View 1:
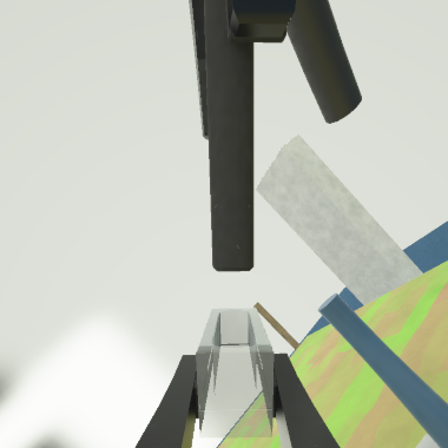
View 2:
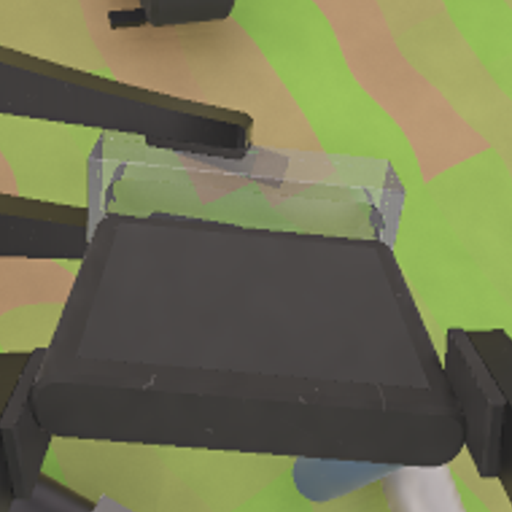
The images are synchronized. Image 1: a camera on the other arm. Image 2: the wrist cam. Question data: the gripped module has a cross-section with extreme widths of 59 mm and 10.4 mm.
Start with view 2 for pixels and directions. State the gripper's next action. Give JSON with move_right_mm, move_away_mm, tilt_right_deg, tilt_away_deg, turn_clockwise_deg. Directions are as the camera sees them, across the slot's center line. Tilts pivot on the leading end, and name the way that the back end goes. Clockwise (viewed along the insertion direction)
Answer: {"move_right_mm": -0.1, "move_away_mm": 0.0, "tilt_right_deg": 0, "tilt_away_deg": 0, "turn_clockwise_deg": 0}
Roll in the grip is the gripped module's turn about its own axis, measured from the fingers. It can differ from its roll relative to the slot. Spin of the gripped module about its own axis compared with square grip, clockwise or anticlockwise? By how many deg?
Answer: clockwise, 9°
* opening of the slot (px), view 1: x=234, y=323
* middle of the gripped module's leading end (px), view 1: x=233, y=266
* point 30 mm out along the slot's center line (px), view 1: x=232, y=227
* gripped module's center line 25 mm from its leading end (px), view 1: x=231, y=179
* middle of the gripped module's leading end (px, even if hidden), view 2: x=245, y=250
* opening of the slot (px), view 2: x=244, y=217
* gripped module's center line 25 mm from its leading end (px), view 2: x=247, y=306
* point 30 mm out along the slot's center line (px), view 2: x=245, y=275
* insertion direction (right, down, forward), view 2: [-0.01, -0.49, 0.87]
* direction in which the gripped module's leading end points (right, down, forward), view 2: [-0.01, -0.49, 0.87]
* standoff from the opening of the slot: 18 mm
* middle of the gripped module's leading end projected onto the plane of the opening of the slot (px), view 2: x=244, y=217
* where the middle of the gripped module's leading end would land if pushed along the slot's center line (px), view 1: x=234, y=323
